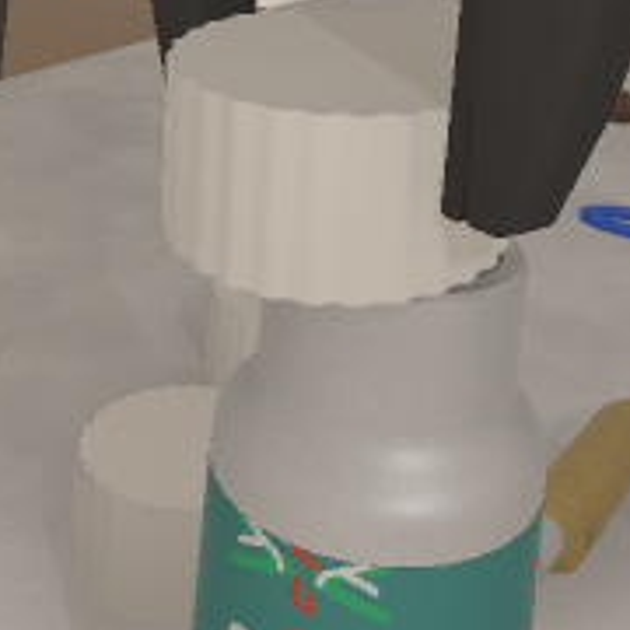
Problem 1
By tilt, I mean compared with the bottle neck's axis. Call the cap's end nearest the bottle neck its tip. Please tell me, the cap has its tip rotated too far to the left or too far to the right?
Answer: Too far to the right.
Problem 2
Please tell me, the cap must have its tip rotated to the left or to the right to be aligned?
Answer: To the left.
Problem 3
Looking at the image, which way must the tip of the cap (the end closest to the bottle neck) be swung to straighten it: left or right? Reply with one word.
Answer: left
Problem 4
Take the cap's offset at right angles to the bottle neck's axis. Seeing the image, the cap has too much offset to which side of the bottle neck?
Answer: The left
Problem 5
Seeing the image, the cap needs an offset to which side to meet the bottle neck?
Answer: The right
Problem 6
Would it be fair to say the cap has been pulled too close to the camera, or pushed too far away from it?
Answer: pulled
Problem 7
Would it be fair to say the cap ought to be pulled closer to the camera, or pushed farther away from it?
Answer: pushed
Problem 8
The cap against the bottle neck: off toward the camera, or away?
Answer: toward the camera
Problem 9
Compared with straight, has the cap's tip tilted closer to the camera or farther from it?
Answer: Farther from the camera.
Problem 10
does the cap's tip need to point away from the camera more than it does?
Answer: no
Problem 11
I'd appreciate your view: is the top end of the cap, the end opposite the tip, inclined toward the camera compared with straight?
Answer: Yes
